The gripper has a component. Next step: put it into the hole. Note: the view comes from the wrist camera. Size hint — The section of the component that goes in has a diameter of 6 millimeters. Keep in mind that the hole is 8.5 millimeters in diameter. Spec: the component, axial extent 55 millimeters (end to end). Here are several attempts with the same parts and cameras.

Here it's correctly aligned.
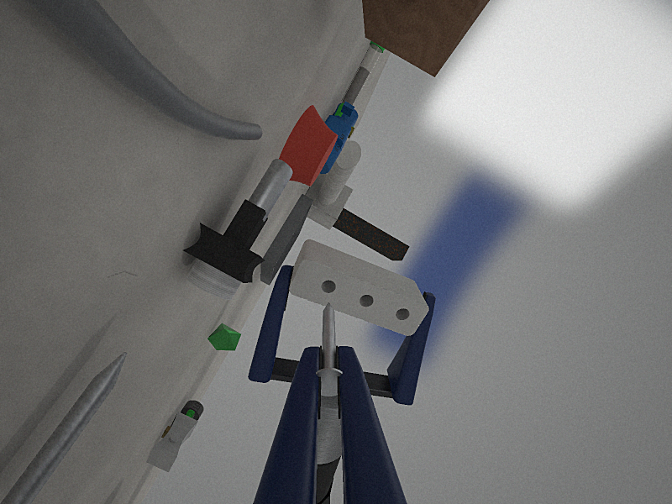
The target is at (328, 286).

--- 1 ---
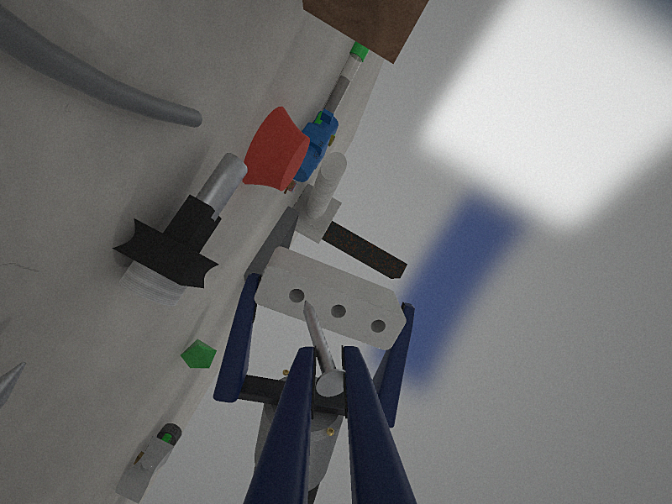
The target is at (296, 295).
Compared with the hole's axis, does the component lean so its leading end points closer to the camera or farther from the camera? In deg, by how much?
closer, 3.9°
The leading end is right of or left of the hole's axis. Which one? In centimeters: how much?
right, 0.52 cm

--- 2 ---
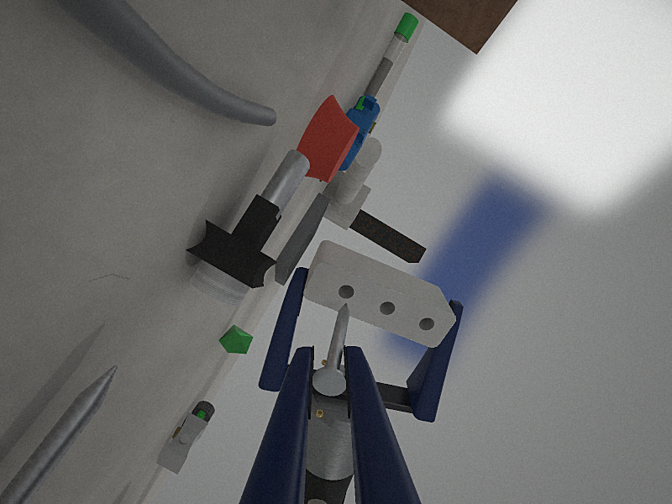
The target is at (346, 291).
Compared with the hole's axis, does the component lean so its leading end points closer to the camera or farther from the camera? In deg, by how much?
farther, 0.3°
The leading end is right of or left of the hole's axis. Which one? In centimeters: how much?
left, 0.01 cm

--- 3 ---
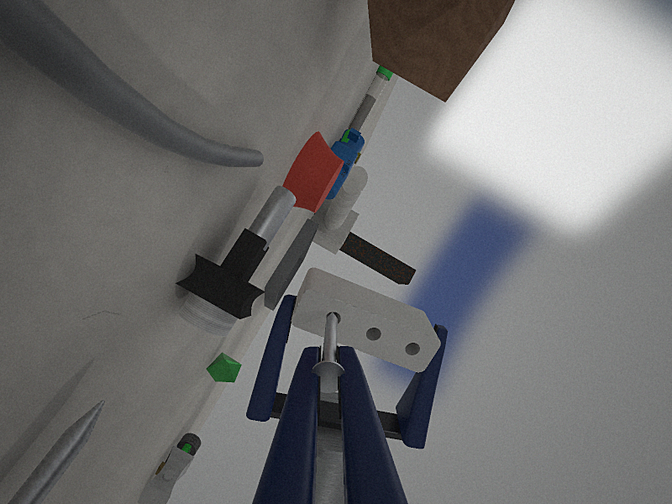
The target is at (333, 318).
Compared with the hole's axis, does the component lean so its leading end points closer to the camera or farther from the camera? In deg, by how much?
farther, 4.8°
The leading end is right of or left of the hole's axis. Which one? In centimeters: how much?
left, 0.04 cm

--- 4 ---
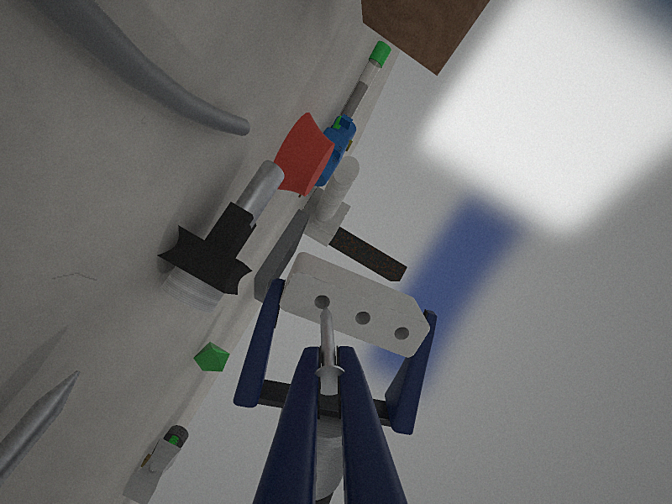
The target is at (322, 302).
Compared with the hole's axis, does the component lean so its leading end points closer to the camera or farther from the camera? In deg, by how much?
closer, 0.2°
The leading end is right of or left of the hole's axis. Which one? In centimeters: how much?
right, 0.19 cm

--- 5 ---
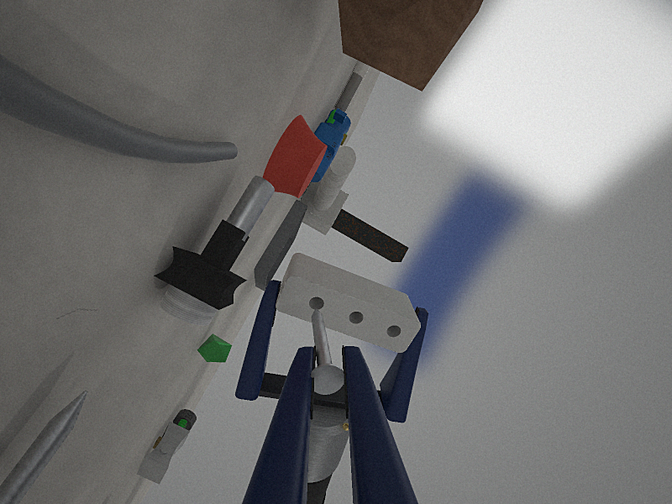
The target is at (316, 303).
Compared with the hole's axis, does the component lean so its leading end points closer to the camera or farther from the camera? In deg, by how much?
farther, 5.5°
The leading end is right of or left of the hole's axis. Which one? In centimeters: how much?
left, 0.02 cm

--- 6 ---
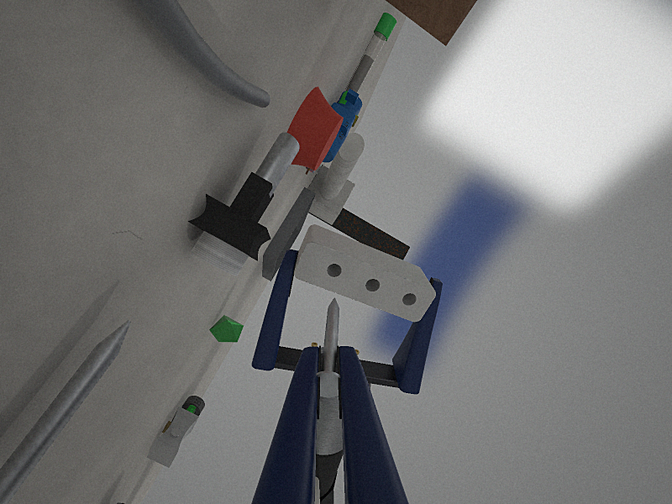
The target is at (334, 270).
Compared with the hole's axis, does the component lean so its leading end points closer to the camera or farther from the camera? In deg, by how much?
closer, 4.5°
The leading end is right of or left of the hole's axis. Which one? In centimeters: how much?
left, 0.05 cm

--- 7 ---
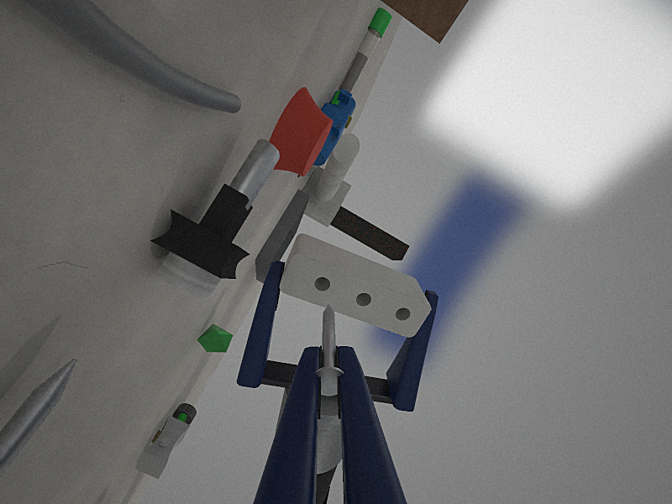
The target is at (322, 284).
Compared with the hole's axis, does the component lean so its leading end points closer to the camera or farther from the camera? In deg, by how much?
farther, 1.7°
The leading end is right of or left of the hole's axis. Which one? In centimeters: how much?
right, 0.35 cm
